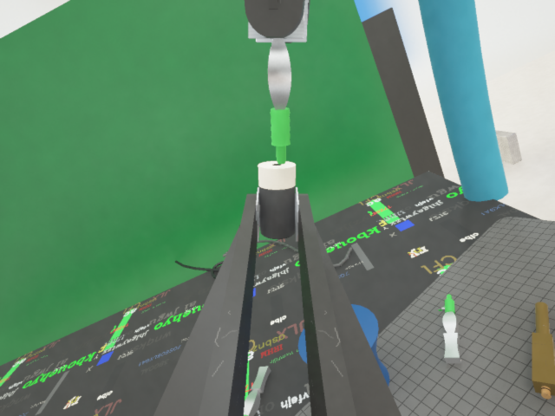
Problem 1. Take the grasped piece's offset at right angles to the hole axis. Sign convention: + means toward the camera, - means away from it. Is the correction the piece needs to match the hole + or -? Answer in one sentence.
The correction is -.

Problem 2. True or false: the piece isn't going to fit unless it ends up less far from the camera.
False

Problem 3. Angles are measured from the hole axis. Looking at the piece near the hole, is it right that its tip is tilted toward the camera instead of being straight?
No

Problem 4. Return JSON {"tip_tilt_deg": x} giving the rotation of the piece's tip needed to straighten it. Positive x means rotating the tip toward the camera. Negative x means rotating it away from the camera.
{"tip_tilt_deg": 6}

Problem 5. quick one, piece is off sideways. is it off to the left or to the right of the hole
to the right

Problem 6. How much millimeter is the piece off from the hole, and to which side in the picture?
2.0 mm to the right

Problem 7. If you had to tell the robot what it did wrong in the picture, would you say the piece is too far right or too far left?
I'd say it's too far right.
